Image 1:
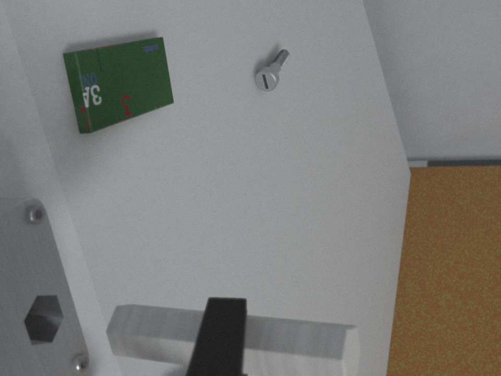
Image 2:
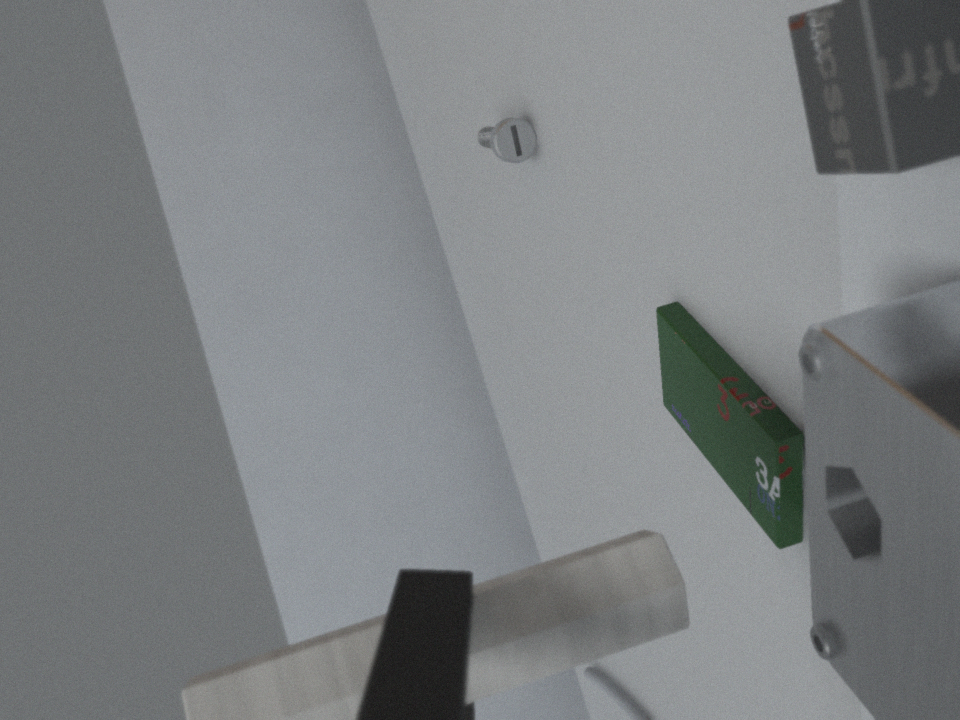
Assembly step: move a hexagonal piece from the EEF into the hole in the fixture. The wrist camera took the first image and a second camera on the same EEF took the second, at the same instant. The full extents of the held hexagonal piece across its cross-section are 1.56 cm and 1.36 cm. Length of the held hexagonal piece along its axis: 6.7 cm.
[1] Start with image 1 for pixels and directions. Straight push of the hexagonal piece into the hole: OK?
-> Yes. It's lined up and straight, so guide it straight in.
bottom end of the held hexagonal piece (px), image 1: (122, 328)
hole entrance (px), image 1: (44, 319)
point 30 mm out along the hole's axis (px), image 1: (124, 329)
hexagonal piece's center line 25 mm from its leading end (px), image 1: (198, 337)
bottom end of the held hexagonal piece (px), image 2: (668, 576)
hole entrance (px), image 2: (852, 514)
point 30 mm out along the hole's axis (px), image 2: (662, 578)
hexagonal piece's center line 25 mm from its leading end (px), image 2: (501, 632)
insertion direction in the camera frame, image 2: [0.95, -0.28, 0.16]
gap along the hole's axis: 29.1 mm
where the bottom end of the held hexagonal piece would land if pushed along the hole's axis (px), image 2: (852, 514)
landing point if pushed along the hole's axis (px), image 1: (44, 319)
